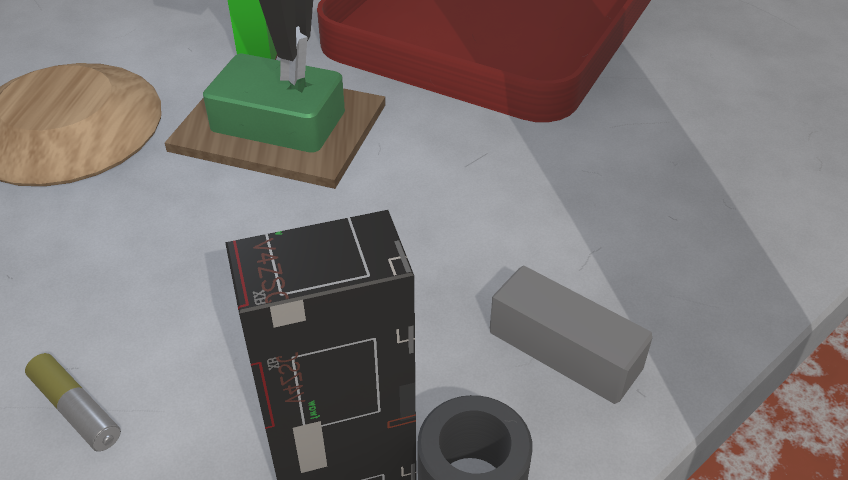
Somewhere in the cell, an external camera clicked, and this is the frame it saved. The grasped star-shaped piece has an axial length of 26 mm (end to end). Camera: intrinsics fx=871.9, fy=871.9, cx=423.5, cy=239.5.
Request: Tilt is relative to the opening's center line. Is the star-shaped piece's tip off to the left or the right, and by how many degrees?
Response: The left, 6.5°
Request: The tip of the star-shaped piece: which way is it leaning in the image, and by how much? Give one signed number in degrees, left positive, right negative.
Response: 6.5°
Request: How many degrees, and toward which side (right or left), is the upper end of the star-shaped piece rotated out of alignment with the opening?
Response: 6.5° to the right
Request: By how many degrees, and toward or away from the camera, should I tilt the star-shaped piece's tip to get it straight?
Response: 15.8 degrees, toward the camera.
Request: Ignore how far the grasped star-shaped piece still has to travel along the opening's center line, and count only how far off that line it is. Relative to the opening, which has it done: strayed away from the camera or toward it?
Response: toward
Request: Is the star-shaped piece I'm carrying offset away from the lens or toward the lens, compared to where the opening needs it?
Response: It's offset toward the lens.
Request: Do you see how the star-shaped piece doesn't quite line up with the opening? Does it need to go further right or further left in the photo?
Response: It needs to go further right.
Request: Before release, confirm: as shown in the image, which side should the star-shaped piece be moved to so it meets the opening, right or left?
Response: Right
